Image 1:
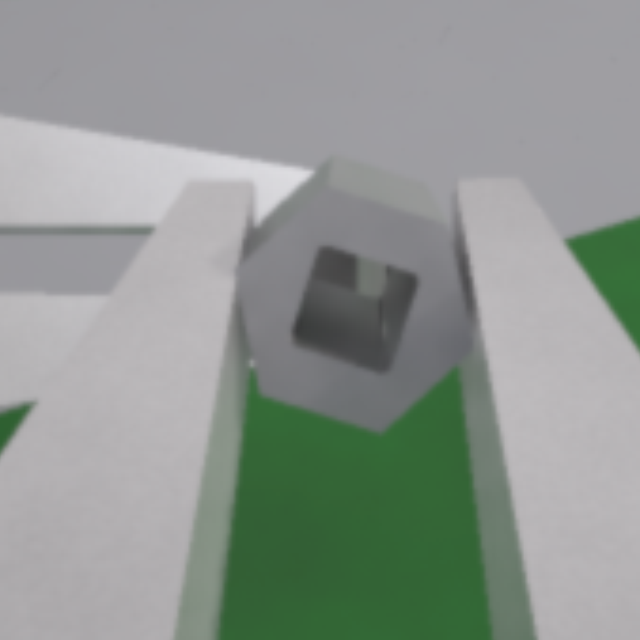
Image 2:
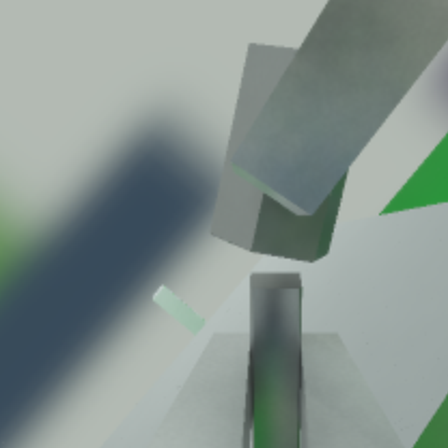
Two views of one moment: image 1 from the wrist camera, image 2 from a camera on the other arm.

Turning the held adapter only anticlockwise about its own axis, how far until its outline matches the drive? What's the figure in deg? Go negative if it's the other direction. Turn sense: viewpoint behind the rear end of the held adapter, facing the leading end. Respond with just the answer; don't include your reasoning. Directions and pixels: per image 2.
17.9
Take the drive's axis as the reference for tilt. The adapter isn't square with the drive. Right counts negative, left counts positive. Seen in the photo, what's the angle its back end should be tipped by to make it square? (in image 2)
12.7°
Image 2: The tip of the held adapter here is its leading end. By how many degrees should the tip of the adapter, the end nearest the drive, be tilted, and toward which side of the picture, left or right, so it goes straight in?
12.7° to the right
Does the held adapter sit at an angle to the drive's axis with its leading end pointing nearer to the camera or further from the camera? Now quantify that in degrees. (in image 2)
5.5 degrees nearer
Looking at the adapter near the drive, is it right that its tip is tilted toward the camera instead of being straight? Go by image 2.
Yes
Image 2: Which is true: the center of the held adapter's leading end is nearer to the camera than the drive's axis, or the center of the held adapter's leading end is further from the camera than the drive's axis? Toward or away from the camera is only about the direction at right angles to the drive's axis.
Further
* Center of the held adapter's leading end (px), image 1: [354, 248]
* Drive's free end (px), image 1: [321, 258]
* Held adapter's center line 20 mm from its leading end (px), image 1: [354, 279]
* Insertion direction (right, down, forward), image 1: [0.10, 0.21, 0.97]
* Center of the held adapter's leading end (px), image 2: [270, 245]
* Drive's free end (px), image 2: [275, 279]
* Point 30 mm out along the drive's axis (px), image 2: [275, 115]
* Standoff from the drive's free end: 5.4 mm
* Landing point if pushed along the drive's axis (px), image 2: [270, 272]
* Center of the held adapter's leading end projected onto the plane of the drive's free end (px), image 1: [358, 251]
